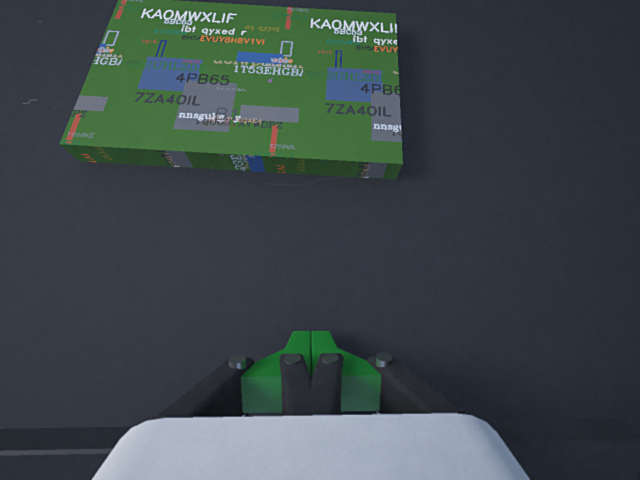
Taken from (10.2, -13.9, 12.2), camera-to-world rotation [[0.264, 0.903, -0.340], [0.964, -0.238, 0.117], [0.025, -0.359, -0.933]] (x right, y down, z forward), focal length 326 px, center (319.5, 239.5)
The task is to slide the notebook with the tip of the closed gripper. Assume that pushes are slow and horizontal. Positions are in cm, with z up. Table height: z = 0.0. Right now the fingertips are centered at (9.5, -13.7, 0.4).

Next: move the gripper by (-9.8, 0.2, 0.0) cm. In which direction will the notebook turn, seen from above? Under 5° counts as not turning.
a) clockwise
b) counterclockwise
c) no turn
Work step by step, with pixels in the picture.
The push goes from (311, 345) to (259, 121).
In the picture, it goes mostly up.
The center of mass is at (248, 82).
The push's line passes through the center of mass.
Pushing up, through the center of mass, slides it with almost no turn.
Answer: c

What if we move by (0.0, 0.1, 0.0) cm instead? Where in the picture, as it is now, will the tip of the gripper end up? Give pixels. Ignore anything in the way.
(314, 344)

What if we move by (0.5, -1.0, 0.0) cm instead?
(285, 367)

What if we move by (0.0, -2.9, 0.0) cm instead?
(228, 369)
